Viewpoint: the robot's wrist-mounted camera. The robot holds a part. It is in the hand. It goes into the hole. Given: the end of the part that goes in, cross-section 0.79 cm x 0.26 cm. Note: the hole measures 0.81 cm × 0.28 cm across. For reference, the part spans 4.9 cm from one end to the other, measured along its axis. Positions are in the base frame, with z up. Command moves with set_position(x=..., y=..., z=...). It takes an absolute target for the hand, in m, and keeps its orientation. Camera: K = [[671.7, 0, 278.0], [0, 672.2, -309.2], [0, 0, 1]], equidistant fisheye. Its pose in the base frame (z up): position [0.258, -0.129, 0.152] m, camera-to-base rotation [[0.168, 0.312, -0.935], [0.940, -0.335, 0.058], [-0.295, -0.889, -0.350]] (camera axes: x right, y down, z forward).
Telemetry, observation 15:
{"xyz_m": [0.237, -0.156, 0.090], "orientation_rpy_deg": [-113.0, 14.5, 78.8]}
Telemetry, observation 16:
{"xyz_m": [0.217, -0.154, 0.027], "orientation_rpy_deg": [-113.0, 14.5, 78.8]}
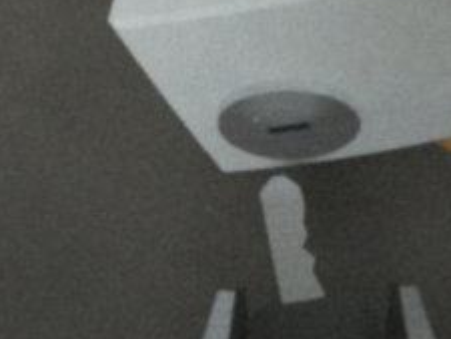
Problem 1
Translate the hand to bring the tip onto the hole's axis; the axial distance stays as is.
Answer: set_position(x=0.218, y=-0.149, z=0.035)
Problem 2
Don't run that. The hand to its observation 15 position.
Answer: set_position(x=0.237, y=-0.156, z=0.090)
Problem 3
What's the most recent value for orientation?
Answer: [-113.0, 14.5, 78.8]
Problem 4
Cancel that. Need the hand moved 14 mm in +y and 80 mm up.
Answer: set_position(x=0.217, y=-0.140, z=0.107)
